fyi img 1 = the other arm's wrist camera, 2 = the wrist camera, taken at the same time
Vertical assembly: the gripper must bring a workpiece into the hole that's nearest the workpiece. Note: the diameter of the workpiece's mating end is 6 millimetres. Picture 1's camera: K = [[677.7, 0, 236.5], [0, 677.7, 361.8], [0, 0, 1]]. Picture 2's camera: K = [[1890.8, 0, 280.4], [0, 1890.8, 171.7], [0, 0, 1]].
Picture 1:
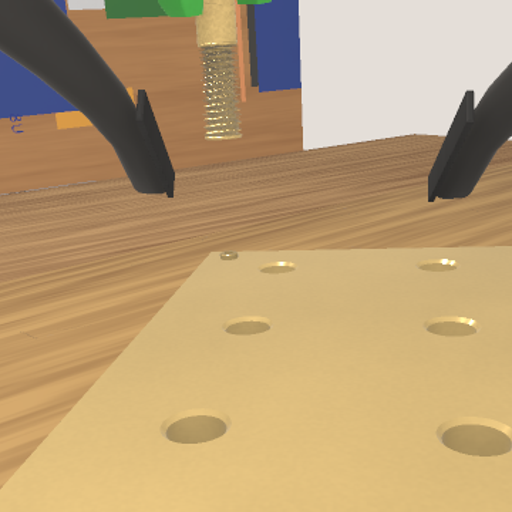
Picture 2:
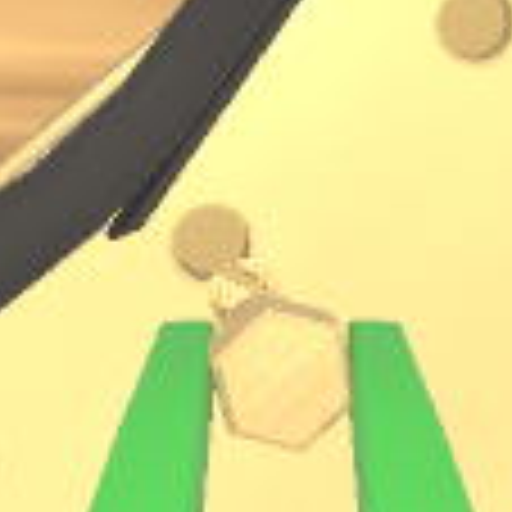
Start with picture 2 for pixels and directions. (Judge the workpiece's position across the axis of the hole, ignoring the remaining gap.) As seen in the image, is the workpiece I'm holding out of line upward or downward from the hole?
upward

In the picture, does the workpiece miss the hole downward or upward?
It misses upward in the picture.
